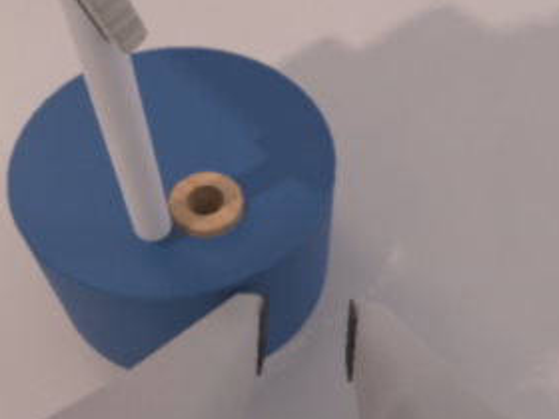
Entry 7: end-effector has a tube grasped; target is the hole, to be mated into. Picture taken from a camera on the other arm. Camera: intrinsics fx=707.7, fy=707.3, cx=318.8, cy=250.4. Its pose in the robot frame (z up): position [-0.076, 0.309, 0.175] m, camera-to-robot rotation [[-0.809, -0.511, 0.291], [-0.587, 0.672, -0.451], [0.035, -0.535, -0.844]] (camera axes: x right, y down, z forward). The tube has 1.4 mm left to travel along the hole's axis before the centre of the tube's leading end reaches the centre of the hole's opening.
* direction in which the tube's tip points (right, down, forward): [-0.03, 0.54, 0.84]
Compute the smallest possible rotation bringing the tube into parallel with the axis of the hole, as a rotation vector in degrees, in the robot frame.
[0, 0, 0]
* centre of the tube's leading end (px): (153, 225)
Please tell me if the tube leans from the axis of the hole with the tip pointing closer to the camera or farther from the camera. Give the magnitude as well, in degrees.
0°
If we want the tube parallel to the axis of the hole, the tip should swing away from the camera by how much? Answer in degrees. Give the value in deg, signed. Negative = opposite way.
0
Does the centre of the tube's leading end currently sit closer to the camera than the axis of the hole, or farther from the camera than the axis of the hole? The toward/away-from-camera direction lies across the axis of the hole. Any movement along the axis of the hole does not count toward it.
closer
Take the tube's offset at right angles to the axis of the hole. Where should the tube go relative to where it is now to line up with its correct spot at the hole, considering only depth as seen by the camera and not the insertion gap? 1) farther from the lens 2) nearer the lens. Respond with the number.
1
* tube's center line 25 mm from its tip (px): (130, 148)
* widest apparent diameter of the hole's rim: 38 px
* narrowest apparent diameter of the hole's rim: 30 px
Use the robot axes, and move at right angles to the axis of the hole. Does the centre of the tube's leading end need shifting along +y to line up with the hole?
no
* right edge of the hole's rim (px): (224, 196)
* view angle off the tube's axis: 36°
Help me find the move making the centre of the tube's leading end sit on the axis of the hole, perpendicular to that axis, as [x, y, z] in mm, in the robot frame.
[-3.6, -12.6, 0.0]
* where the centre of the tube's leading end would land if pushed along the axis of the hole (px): (154, 229)
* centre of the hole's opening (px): (205, 200)
